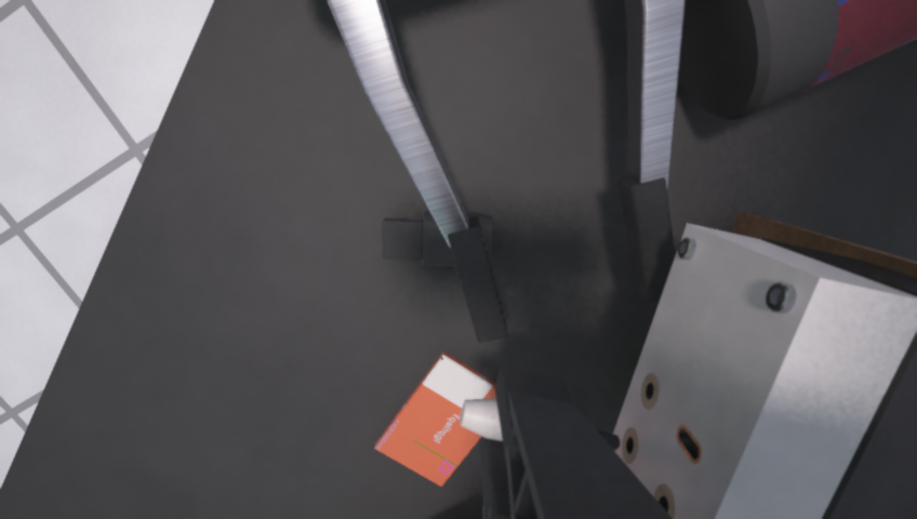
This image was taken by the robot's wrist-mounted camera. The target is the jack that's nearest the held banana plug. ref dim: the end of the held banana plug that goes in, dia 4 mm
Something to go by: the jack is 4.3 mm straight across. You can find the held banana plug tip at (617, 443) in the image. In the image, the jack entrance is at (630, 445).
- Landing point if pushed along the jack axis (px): (630, 445)
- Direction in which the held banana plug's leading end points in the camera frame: [0.98, 0.21, 0.06]
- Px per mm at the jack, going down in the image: 4.0
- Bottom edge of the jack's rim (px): (629, 454)
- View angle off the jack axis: 65 degrees

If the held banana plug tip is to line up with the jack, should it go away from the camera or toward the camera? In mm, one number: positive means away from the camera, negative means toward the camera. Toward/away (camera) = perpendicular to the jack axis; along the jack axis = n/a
0.0
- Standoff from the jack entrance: 3.3 mm

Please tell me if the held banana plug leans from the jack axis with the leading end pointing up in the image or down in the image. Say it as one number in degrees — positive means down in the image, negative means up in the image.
0
